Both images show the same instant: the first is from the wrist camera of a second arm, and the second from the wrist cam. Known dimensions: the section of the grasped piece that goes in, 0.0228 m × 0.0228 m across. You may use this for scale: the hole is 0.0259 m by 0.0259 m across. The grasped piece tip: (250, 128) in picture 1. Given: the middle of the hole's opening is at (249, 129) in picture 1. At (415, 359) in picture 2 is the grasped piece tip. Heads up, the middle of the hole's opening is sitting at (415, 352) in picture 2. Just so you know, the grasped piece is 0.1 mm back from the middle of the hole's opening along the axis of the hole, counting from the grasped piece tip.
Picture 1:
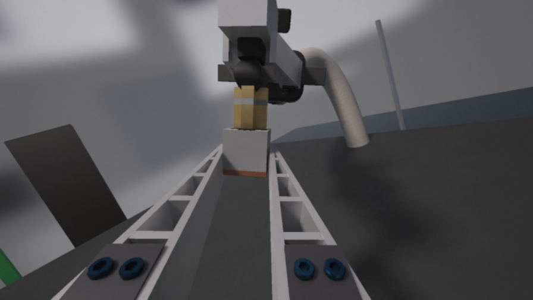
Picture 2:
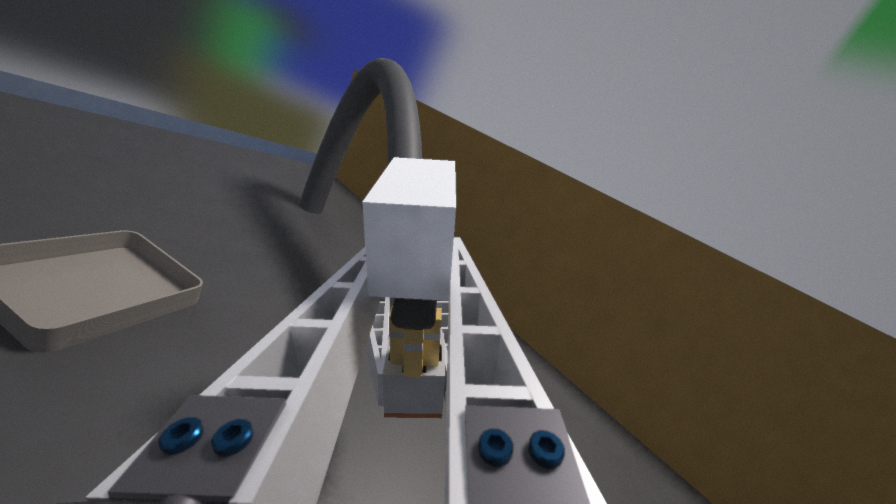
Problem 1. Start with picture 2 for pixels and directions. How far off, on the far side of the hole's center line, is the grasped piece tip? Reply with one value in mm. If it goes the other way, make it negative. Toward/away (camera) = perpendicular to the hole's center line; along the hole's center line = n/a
-5
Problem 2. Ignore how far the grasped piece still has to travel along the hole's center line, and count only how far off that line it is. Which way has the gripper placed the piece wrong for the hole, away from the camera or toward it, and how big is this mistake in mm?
Toward the camera, 5 mm.
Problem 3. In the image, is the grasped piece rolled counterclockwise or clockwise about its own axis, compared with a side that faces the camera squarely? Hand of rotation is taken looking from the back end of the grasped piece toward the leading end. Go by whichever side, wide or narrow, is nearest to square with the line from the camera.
clockwise
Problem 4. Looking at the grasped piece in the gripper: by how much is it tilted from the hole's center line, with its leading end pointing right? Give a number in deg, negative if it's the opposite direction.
0.0
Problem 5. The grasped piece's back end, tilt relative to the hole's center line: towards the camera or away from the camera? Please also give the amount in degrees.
0.0 degrees
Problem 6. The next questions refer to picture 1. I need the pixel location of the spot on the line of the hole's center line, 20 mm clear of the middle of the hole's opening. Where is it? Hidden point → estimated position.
(249, 99)
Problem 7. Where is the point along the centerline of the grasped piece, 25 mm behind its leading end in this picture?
(251, 92)
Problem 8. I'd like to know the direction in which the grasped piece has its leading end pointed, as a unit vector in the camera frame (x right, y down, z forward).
[-0.04, 0.99, 0.15]
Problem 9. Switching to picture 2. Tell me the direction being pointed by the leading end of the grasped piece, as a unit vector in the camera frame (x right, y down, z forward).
[-0.06, 0.89, 0.45]
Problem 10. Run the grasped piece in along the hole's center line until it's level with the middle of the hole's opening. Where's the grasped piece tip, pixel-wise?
(415, 359)
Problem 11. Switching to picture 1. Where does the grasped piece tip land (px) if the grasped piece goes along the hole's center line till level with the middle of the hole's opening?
(250, 128)
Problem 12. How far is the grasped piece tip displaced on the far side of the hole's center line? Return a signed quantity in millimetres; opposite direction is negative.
+5
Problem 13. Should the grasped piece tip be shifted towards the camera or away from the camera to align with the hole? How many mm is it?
5 mm towards
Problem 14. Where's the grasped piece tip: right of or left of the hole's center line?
right
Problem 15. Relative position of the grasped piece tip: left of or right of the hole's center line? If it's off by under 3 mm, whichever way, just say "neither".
neither
